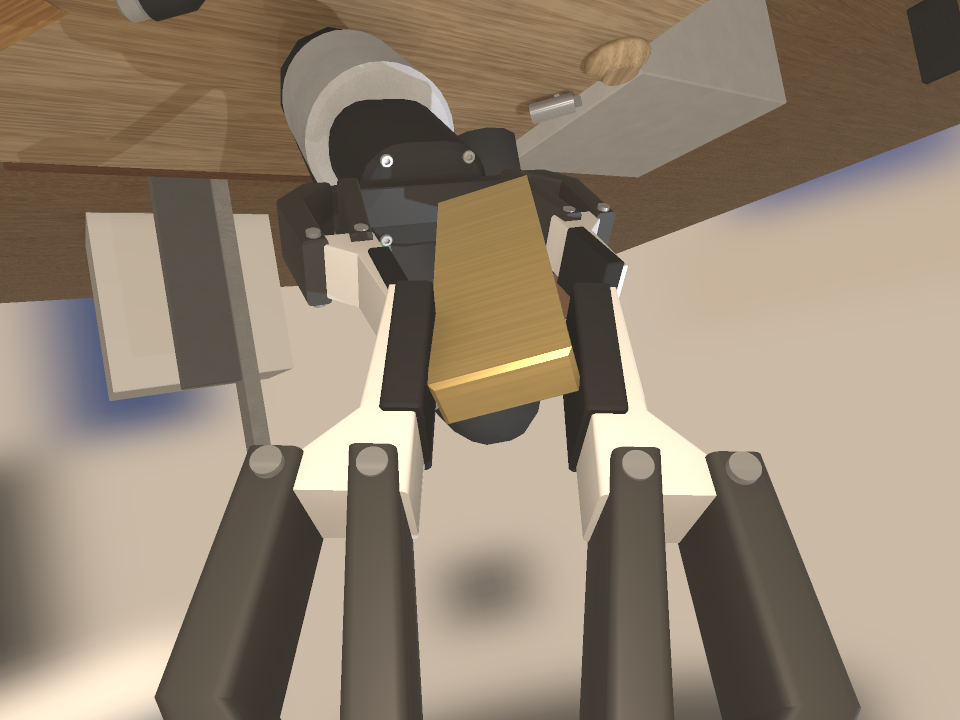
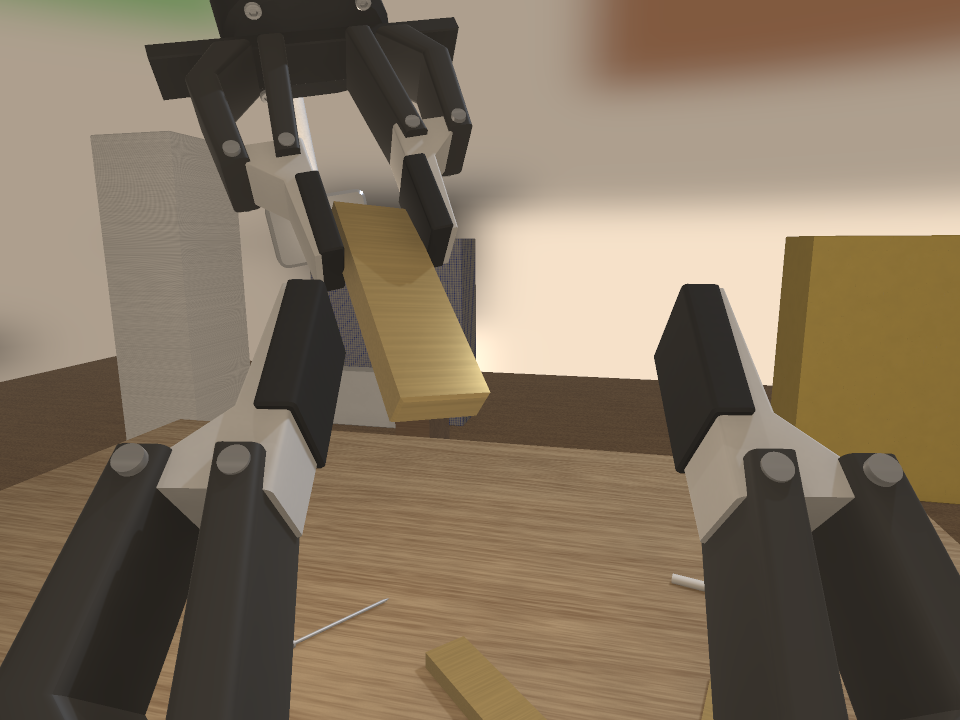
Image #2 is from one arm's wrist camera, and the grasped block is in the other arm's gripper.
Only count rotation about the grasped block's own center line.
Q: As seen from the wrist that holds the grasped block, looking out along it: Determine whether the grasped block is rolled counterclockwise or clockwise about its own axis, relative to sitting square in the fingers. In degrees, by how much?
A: Counterclockwise, 18°
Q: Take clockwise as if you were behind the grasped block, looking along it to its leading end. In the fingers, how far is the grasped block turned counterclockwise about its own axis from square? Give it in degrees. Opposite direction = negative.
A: +18
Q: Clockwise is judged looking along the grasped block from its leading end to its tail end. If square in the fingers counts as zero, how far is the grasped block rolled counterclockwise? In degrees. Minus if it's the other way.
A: -18
